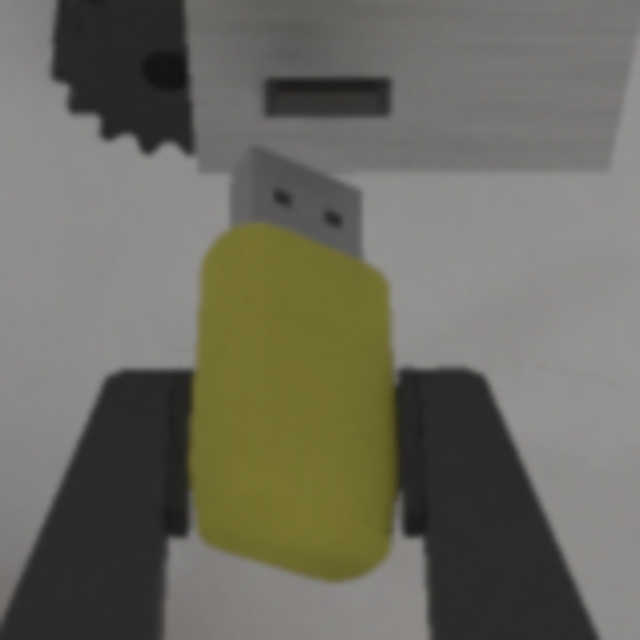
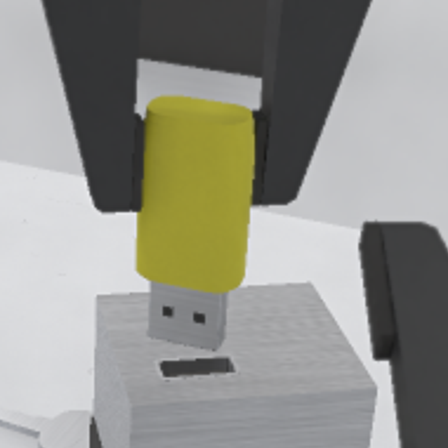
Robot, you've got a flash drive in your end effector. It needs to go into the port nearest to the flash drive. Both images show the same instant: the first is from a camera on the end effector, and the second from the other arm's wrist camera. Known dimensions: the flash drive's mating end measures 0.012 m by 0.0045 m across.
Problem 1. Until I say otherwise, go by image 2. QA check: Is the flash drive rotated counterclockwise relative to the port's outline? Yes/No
No

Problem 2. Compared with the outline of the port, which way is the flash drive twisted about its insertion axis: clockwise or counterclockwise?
It's twisted clockwise.

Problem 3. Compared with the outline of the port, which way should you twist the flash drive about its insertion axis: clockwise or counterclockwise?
Twist it counterclockwise.

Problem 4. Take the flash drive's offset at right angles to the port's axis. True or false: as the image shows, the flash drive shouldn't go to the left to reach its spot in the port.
True

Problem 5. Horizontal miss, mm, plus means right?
-2.1 mm

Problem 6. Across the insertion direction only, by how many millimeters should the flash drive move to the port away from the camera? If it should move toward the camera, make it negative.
+3.9 mm

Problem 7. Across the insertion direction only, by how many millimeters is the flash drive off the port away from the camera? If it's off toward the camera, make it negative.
-3.9 mm

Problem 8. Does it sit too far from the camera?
No.

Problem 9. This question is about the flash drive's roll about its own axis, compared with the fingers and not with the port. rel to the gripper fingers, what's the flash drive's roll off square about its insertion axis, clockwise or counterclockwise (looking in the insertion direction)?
clockwise

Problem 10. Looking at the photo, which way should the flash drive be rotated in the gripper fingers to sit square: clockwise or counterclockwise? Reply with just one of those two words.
counterclockwise

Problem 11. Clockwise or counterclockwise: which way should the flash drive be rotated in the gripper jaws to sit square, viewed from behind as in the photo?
Counterclockwise
